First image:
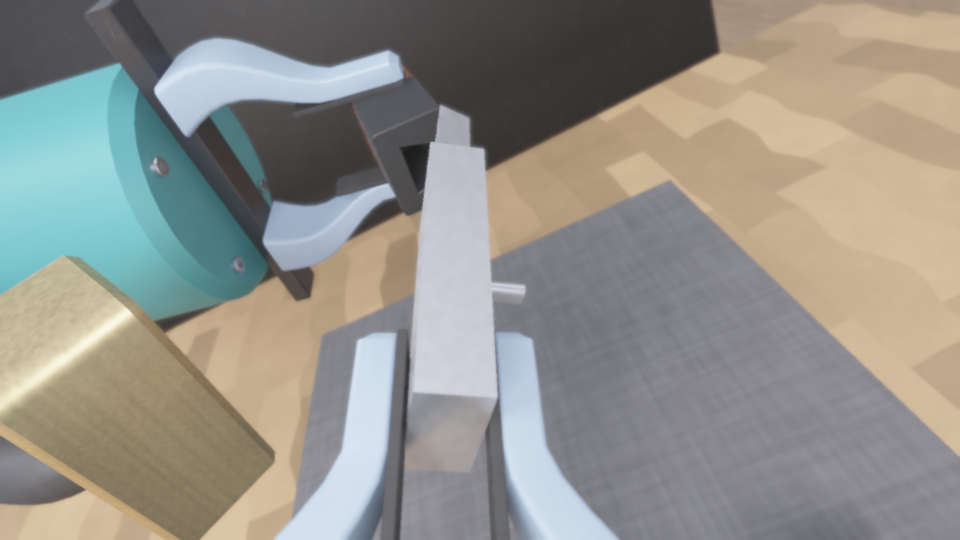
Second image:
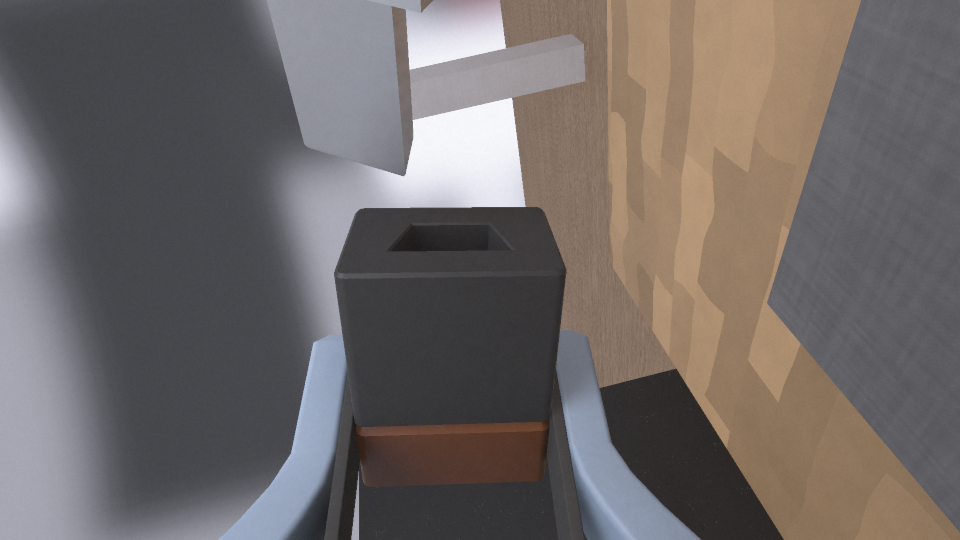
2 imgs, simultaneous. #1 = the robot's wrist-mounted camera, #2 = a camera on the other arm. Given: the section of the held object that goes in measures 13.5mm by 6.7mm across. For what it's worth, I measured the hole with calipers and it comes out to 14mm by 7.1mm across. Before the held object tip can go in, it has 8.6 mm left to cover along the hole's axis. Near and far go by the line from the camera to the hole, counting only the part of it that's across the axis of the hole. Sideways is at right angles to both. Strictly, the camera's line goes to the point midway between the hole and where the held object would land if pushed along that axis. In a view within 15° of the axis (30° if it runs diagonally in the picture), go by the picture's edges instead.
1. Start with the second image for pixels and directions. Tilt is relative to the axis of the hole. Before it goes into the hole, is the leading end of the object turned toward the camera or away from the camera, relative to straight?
away
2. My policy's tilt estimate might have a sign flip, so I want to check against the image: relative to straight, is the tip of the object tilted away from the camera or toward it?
The tip is tilted away from the camera.
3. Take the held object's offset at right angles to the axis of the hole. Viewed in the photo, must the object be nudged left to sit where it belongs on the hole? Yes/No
No
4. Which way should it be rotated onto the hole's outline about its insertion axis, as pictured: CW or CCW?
CCW
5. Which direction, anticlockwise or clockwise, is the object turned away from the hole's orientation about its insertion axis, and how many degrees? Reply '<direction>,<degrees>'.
clockwise,23
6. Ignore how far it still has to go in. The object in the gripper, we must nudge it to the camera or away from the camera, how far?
To the camera, 8 mm.
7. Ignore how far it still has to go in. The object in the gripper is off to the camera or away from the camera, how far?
Away from the camera, 8 mm.
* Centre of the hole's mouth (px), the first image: (422, 165)
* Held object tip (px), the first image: (451, 132)
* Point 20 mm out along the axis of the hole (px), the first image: (450, 206)
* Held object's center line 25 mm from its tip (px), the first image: (449, 203)
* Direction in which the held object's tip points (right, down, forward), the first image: [-0.03, -0.72, 0.70]
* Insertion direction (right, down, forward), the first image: [-0.38, -0.59, 0.71]
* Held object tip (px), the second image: (368, 146)
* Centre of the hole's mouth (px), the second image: (451, 236)
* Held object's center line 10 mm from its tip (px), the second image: (357, 72)
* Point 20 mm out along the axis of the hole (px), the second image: (448, 58)
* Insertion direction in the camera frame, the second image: [-0.01, 0.87, 0.50]
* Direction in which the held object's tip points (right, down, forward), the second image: [-0.04, 0.62, 0.78]
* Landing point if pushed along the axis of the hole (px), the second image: (374, 210)
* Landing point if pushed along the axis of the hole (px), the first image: (438, 117)
